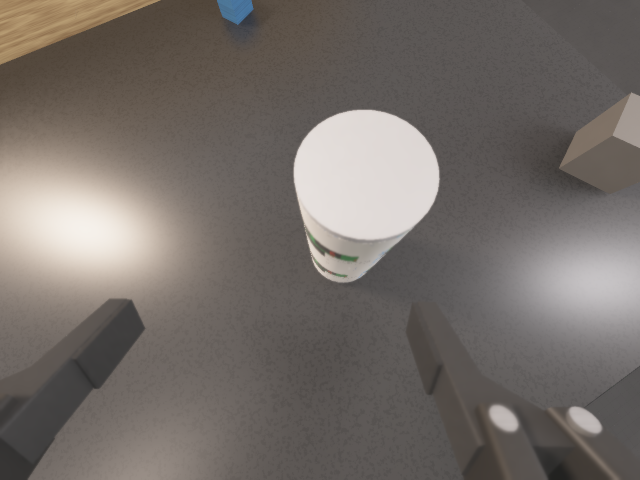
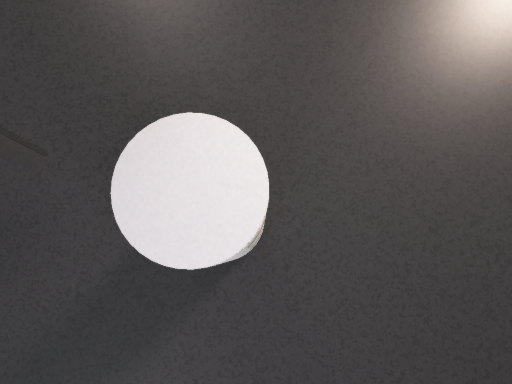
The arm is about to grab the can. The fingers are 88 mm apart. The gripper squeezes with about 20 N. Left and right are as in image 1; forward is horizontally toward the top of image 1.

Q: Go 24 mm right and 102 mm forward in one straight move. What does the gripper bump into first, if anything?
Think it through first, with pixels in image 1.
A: Path of the gripper's tip: [272, 315] to [338, 67]
Height above the table: 131 mm to 131 mm
After 33 mm, a finger hits the can at [424, 214].
Answer: The can
